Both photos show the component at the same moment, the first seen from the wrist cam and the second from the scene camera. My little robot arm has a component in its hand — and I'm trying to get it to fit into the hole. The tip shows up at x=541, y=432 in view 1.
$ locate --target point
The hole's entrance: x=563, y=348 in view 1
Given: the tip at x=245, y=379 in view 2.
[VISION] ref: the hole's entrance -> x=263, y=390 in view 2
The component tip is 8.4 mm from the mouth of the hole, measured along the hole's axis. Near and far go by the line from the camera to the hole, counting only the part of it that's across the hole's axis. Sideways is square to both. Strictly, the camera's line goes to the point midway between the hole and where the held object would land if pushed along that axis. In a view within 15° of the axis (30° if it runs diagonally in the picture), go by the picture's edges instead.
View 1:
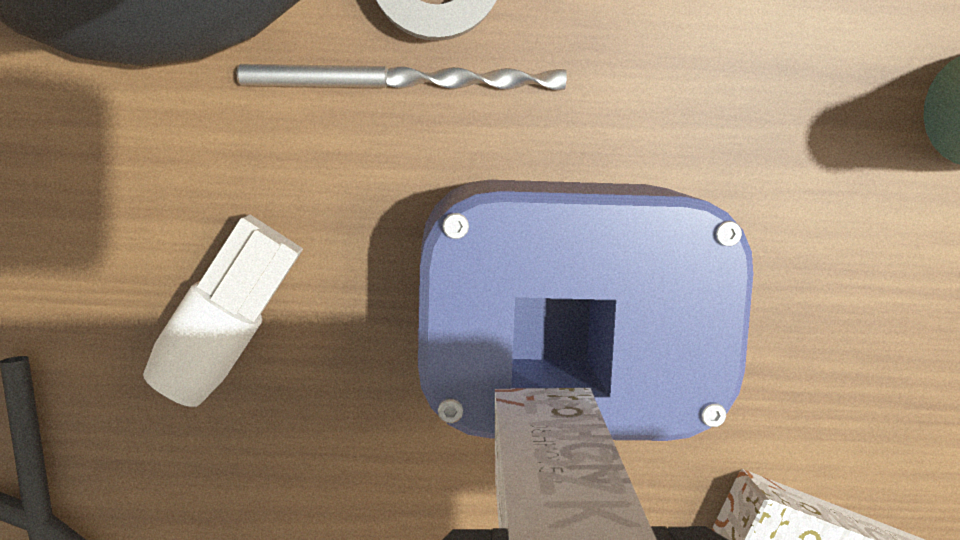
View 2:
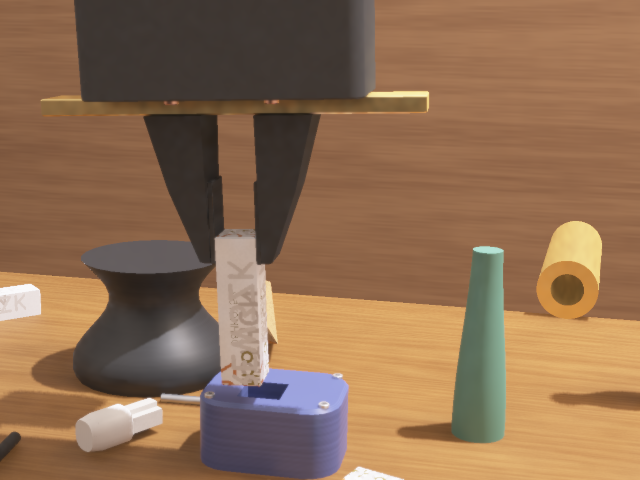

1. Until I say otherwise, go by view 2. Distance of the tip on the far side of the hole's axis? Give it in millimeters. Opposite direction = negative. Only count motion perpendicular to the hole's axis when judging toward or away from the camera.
-10
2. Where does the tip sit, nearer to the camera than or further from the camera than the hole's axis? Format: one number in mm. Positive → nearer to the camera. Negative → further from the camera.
10
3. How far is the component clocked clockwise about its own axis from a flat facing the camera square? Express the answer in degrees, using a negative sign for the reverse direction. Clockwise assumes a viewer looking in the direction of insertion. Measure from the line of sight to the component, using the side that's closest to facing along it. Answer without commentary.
13
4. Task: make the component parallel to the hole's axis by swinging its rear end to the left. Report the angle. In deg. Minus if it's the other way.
-2
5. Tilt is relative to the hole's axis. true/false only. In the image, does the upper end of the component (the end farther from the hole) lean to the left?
true
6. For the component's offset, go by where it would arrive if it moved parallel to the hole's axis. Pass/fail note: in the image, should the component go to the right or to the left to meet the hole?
To the right
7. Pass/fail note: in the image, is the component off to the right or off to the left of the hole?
Off to the left
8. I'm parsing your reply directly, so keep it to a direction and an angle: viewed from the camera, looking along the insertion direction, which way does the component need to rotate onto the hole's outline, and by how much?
clockwise 2°
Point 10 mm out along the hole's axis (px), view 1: x=572, y=365
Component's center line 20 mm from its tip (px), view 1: x=554, y=486
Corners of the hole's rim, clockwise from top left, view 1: x=515, y=297, x=616, y=299, x=610, y=397, x=510, y=395
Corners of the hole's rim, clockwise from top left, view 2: x=248, y=380, x=289, y=384, x=279, y=399, x=236, y=396
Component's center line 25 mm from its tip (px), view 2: x=243, y=314
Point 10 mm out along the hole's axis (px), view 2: x=263, y=365
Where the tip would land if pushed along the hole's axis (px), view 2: x=245, y=400
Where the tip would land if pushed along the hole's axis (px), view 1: x=535, y=414
